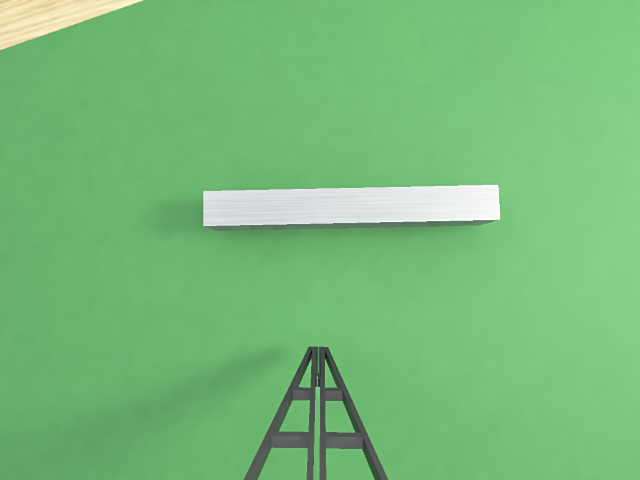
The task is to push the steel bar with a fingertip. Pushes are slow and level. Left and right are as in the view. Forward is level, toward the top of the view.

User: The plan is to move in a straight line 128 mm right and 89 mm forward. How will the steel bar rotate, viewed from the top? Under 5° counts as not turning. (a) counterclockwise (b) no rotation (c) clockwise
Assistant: b

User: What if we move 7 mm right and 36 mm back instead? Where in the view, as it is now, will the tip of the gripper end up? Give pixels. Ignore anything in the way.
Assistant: (333, 430)
